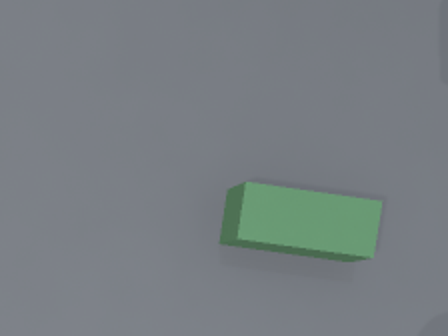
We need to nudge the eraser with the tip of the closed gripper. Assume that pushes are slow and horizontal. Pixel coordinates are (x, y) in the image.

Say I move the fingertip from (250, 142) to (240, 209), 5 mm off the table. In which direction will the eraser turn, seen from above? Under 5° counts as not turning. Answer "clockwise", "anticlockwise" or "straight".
anticlockwise
